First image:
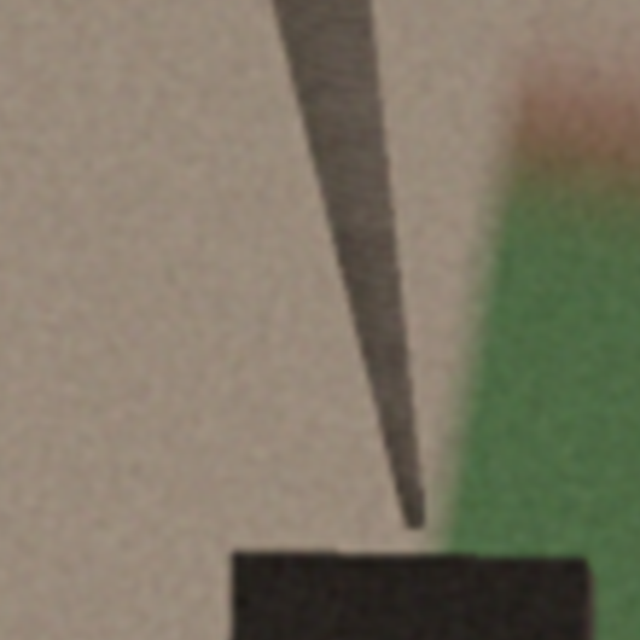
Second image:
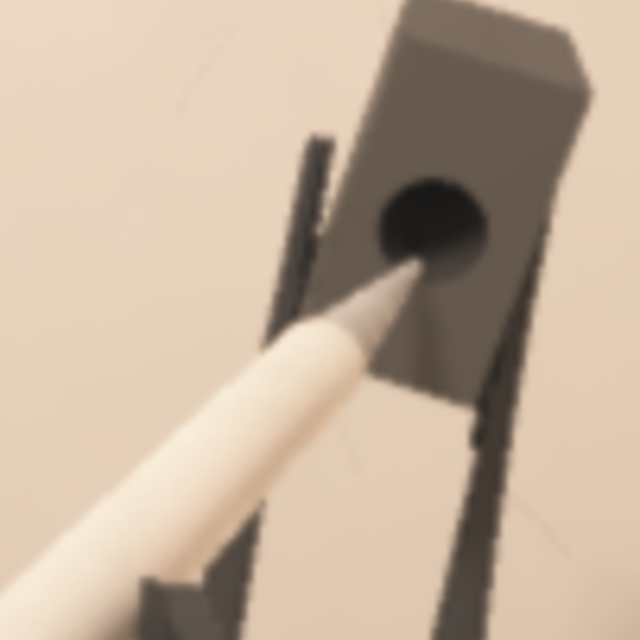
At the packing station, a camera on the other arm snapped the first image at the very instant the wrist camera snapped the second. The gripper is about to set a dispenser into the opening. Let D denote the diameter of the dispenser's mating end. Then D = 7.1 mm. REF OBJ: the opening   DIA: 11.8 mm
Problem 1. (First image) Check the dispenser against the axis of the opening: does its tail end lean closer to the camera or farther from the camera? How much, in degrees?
1° closer
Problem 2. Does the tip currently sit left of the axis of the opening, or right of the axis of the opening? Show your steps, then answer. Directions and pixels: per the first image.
Tip at (416, 528), opening at (430, 565)
Gap along the axis ≈ 2.2 mm
Pushed straight in, it lands at (415, 562)
Its miss has a component of 15.2 px left
Scale that way ≈ 15.12 px/mm
Offset = 15.2 / 15.12 = 1.0 mm
So: left
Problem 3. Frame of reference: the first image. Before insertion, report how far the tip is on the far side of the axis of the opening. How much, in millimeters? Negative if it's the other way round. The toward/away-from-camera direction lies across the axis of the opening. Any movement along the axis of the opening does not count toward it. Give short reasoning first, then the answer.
The first image: tip at (416, 528), opening at (430, 565)
The second image: tip at (415, 266), opening at (432, 231)
Let g be the gap along the axis, d the offset away from the first image's camera, and s the offset to the right in the first image
s ≈ -1.0 mm
In the first image it looks 2.4 mm out along the axis: 1.0 g - 0.04 d = 2.4
In the second image it looks 3.8 mm out along the axis: 0.24 g - 0.95 d + 0.21 s = 3.8
Solving: g = 2.3 mm, d = -3.7 mm
So: -3.7
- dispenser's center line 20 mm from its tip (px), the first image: (361, 223)
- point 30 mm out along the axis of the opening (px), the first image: (443, 113)
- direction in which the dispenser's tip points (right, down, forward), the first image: [0.18, 0.98, 0.04]
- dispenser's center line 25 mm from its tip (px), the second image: (359, 323)
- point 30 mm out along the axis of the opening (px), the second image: (431, 309)
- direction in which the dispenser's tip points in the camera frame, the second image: [0.40, -0.23, 0.89]
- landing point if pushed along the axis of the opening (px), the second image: (415, 261)
